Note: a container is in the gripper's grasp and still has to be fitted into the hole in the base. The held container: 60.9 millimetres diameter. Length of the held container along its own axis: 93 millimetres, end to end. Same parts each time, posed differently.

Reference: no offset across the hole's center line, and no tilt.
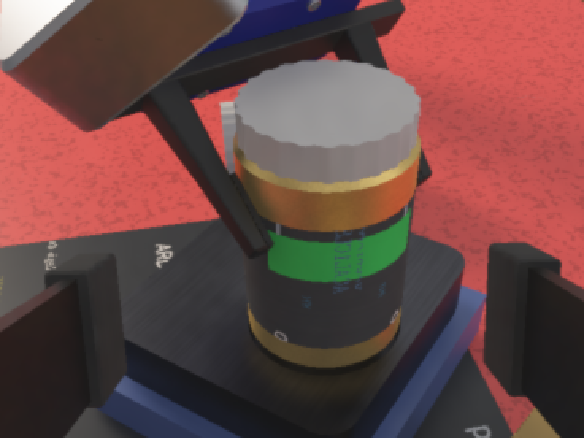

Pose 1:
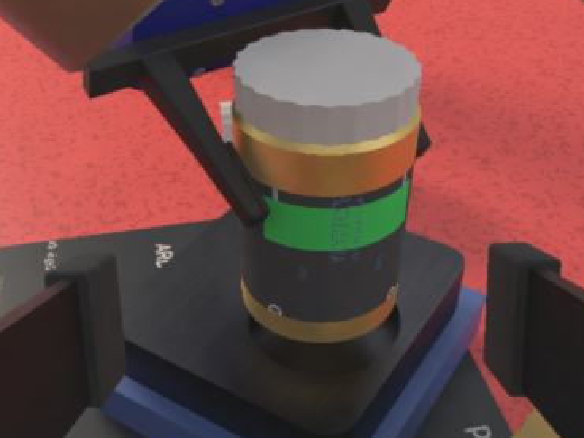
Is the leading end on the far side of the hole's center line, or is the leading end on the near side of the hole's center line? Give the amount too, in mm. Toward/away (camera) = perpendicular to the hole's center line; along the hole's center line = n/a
Far side, 3 mm
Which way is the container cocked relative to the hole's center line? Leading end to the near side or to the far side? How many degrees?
Near side, 1°

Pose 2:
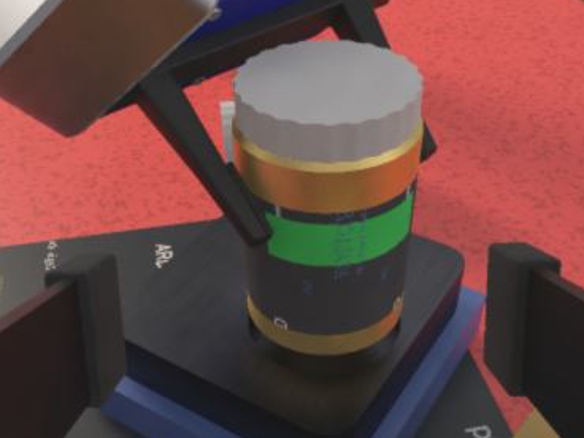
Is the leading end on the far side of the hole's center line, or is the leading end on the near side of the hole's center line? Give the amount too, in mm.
0 mm
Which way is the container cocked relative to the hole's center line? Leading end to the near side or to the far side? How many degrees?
0°

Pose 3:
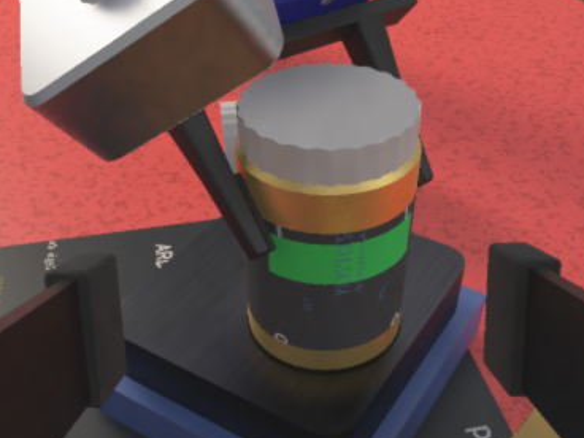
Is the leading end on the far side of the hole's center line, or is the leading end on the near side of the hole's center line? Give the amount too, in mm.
0 mm
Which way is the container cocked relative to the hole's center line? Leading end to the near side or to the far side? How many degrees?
0°

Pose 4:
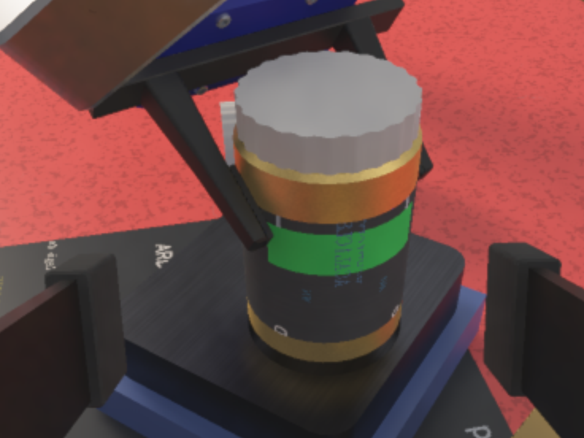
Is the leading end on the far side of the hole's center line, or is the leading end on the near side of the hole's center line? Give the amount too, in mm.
0 mm
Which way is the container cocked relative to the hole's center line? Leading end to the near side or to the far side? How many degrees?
0°

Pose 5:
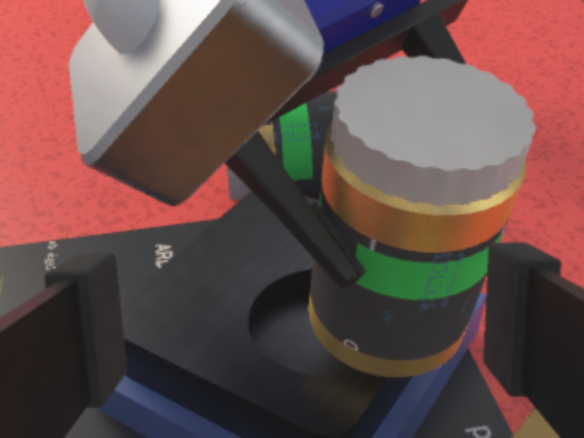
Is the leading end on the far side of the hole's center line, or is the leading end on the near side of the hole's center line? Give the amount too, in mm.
Near side, 5 mm
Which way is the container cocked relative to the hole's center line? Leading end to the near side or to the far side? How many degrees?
Far side, 5°

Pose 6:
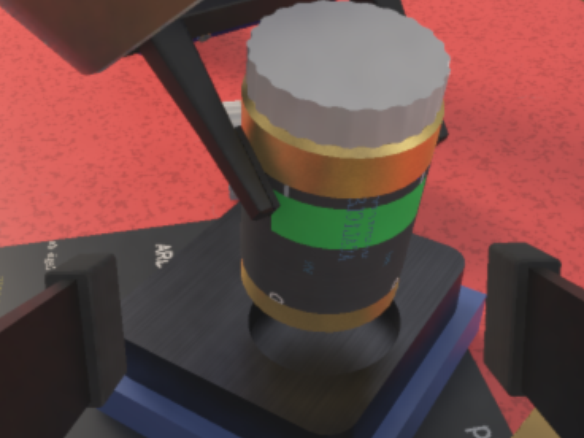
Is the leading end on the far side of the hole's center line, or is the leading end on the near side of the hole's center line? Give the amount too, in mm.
Far side, 2 mm
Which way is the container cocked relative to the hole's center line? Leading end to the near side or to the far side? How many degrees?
Far side, 7°

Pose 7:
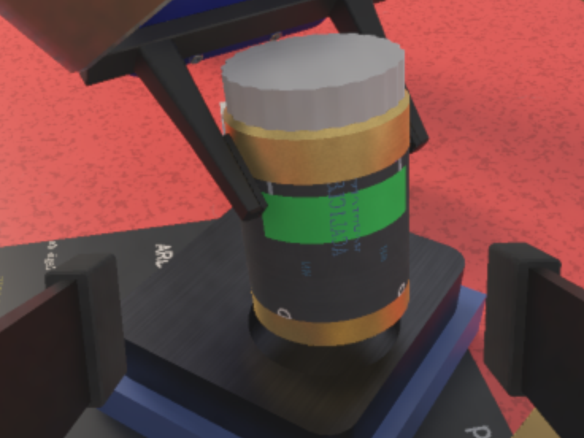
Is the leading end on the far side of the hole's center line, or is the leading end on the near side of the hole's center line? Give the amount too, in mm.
Near side, 2 mm
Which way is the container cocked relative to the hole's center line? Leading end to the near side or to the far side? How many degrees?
Near side, 7°
